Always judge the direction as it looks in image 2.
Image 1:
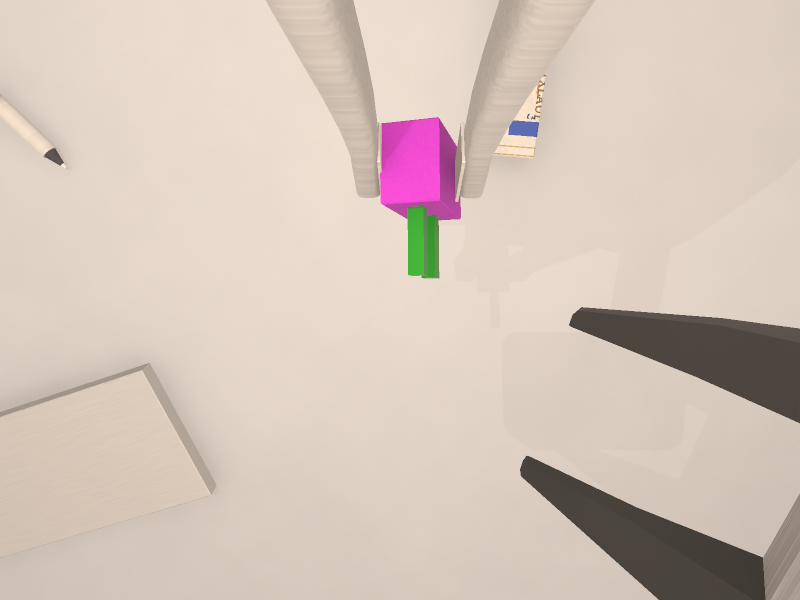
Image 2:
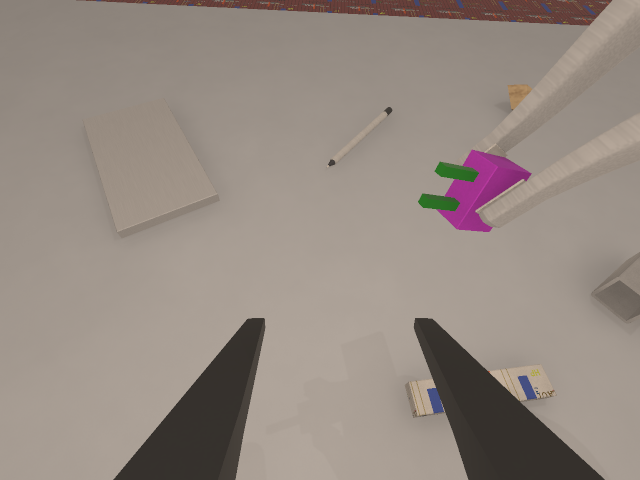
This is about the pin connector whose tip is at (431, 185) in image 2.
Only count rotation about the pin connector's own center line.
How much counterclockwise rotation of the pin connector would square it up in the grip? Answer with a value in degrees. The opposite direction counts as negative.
-15.6
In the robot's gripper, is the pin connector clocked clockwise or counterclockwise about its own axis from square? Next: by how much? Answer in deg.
15.6° counterclockwise
